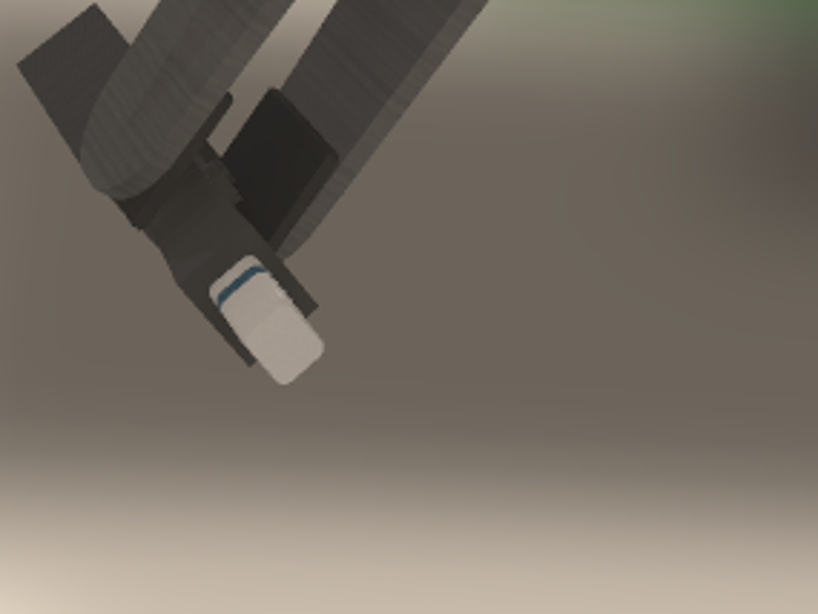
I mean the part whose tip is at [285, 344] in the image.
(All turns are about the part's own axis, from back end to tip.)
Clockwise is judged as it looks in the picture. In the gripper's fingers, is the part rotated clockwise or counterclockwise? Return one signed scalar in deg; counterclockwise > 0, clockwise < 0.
-19

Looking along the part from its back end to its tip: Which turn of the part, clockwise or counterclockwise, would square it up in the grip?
clockwise
